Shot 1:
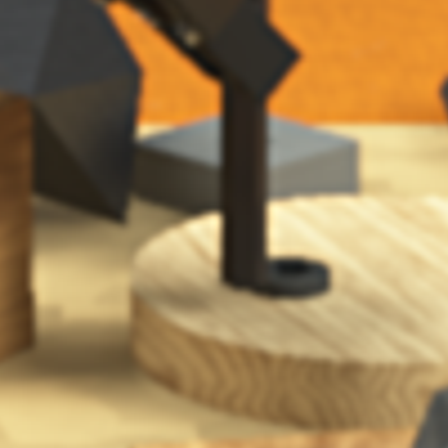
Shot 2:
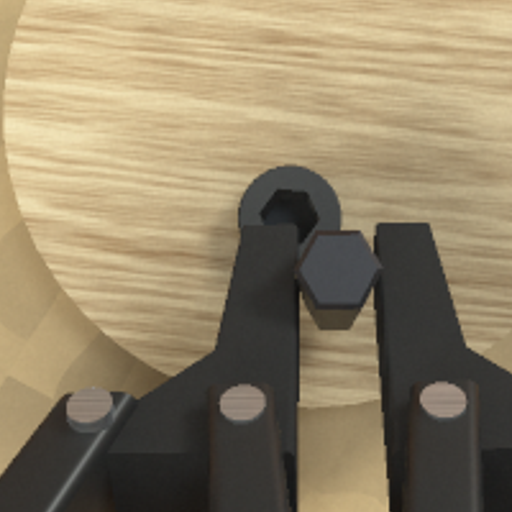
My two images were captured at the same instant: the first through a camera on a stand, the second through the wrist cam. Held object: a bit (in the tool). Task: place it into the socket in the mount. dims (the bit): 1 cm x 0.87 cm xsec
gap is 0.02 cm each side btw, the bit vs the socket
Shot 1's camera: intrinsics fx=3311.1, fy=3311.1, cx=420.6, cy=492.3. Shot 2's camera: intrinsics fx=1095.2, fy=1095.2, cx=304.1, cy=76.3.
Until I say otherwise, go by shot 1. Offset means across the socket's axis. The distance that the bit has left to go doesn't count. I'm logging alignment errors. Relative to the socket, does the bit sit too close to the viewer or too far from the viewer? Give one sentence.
It sits too close to the viewer.
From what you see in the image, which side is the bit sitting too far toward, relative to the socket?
The left
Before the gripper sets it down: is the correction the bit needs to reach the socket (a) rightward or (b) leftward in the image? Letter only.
a
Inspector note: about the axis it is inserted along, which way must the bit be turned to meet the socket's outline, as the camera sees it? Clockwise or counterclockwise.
clockwise
